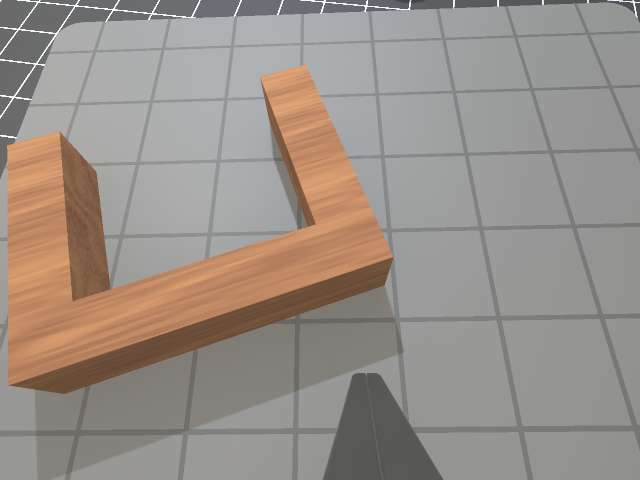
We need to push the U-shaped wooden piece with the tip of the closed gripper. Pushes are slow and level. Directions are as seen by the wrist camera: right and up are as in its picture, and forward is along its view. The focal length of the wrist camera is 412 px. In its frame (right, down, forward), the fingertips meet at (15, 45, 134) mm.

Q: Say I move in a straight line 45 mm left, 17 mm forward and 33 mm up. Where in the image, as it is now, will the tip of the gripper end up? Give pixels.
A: (238, 274)

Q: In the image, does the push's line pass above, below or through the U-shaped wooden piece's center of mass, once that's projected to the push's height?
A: Through it

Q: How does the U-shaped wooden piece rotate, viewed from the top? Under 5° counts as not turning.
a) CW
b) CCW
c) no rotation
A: c
